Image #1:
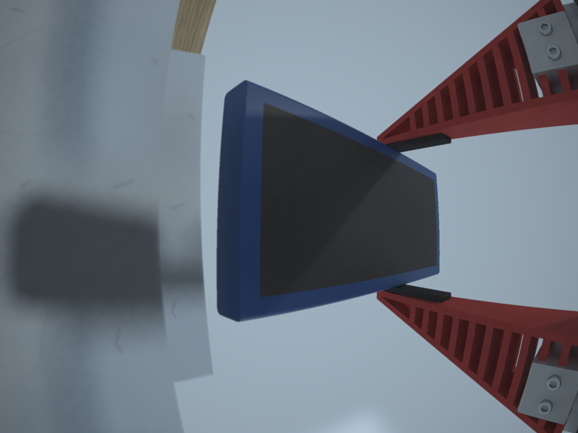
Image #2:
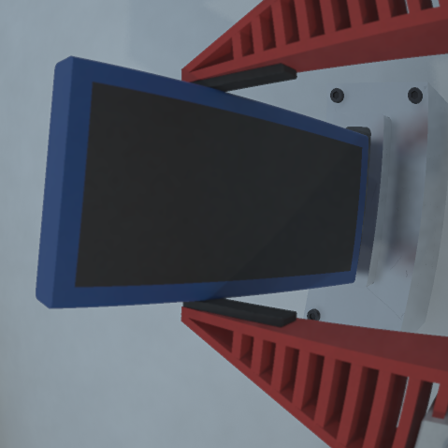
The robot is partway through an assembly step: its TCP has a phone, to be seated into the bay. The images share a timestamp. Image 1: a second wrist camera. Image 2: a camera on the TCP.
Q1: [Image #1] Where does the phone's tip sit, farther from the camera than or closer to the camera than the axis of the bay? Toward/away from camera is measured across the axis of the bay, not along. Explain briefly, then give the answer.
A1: Image #1: tip at (228, 195), bay at (186, 211)
Image #2: tip at (353, 208), bay at (352, 198)
Let g be the gap along the axis, d the offset away from image #1's camera, and s the offset downward in image #1
s ≈ -3.8 mm
In image #1 it looks 9.4 mm out along the axis: 0.97 g - 0.23 d - 0.01 s = 9.4
In image #2 it looks -0.1 mm out along the axis: 0.36 g + 0.93 d + 0.04 s = -0.1
Solving: g = 8.9 mm, d = -3.4 mm
=> Closer

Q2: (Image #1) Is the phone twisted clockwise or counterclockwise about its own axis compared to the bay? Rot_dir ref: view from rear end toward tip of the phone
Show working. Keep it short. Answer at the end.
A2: Across its tip, its midline runs from (228, 318) to (235, 86)
Matched to the bay, that would run from (230, 319) to (233, 88)
So it's rolled about 2° counterclockwise
=> Counterclockwise

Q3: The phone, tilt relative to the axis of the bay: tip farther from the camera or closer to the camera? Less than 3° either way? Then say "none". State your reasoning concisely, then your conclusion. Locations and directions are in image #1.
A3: Tip at (228, 195)
50 mm back along its center line: (358, 212)
If it were straight, that would be at (377, 202)
The difference has a component of 17.1 px farther from the camera
At about 2.26 px/mm, that's 17.1 / 2.26 = 7.6 mm
Its rear end leans asin(7.6 / 50) = 9° that way, so its tip points closer to the camera
=> Closer

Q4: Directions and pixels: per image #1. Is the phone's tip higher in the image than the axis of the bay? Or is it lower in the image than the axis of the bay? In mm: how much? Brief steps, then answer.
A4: Tip at (228, 195), bay at (186, 211)
Gap along the axis ≈ 8.8 mm
Pushed straight in, it lands at (190, 193)
Its miss has a component of 17.7 px up in the image
Scale that way ≈ 4.67 px/mm
Offset = 17.7 / 4.67 = 3.8 mm
=> Higher, 3.8 mm

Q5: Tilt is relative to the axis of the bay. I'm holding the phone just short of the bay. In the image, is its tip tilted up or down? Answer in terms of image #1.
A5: Up

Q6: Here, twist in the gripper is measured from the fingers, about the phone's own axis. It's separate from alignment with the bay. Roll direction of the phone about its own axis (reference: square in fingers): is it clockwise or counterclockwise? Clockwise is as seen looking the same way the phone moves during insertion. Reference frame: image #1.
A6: Clockwise
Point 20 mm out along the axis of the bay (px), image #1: (265, 212)
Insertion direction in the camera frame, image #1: [-0.83, -0.01, -0.55]
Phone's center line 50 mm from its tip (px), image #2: (272, 201)
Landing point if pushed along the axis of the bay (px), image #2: (360, 208)
